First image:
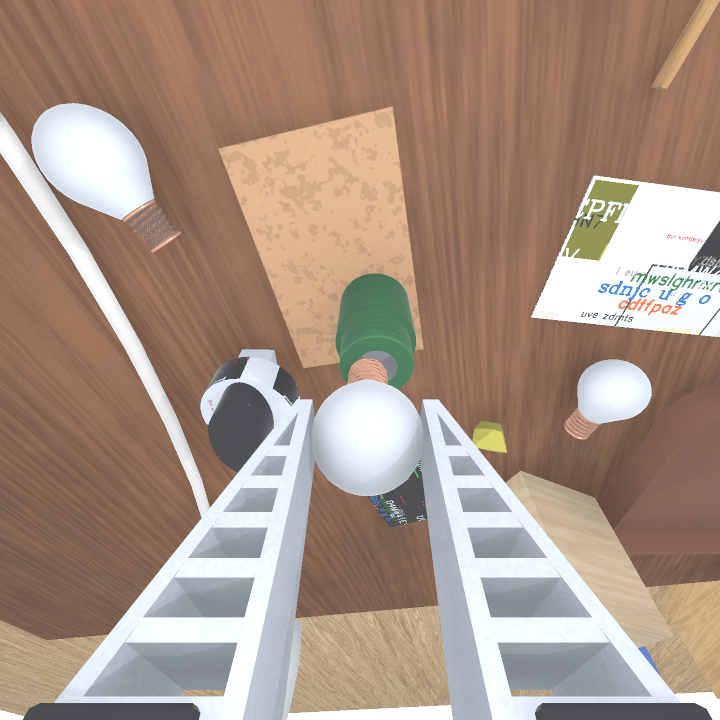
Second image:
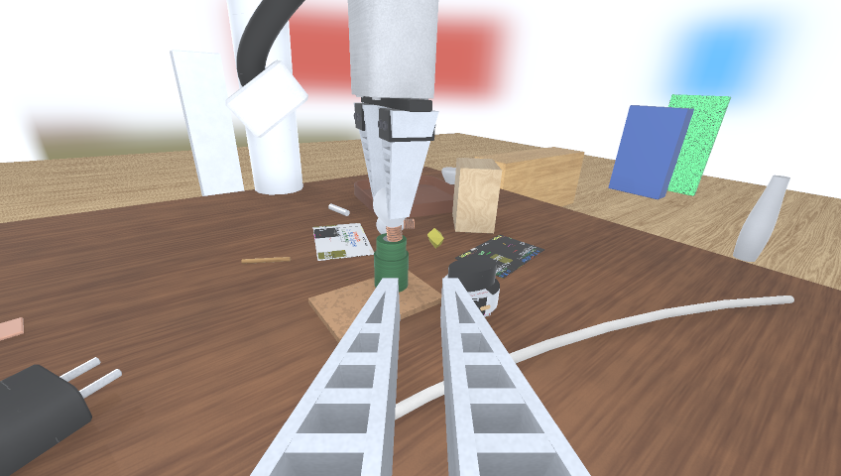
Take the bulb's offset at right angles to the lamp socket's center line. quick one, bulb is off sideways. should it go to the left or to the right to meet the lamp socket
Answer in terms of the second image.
to the left
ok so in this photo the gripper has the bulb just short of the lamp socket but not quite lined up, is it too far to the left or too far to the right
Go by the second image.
too far to the right
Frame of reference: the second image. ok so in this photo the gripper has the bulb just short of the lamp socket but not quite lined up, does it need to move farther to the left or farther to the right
farther to the left
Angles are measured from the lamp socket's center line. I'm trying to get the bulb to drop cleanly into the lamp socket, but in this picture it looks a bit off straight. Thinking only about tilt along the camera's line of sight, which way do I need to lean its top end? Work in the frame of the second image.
Away from the camera
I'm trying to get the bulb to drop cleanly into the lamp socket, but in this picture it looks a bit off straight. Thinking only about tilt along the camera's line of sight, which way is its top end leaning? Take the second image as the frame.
Toward the camera
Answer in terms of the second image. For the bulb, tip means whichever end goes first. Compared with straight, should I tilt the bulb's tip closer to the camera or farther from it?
Closer to the camera.
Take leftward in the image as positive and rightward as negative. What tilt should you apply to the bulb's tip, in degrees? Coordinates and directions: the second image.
5.1°
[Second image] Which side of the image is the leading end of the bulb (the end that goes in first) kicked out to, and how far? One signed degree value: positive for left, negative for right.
-5.1°
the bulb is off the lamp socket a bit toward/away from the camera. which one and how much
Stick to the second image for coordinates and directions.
toward, 2 mm
